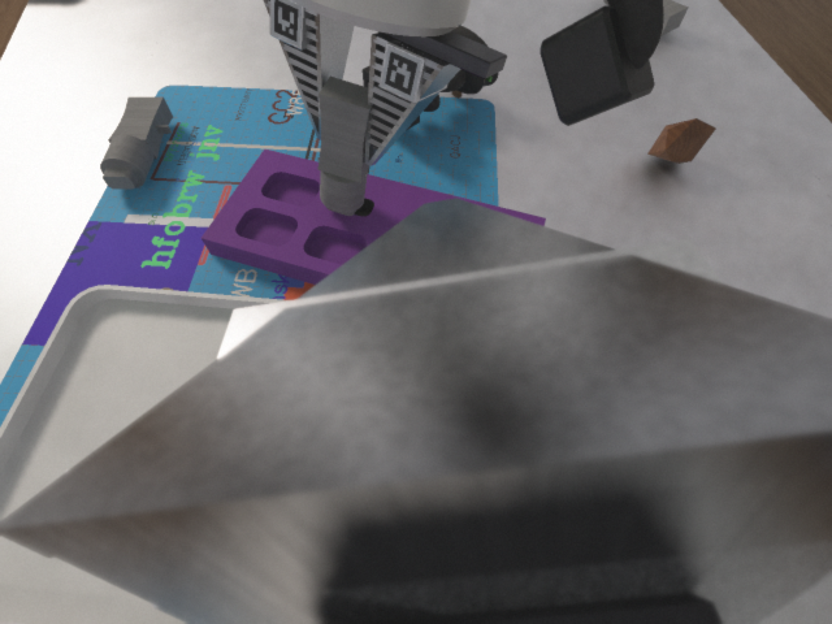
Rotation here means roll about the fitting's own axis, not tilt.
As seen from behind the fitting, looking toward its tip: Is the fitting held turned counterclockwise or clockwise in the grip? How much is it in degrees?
counterclockwise, 18 degrees

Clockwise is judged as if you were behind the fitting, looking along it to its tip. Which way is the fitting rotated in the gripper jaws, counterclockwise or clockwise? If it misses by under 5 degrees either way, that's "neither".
counterclockwise
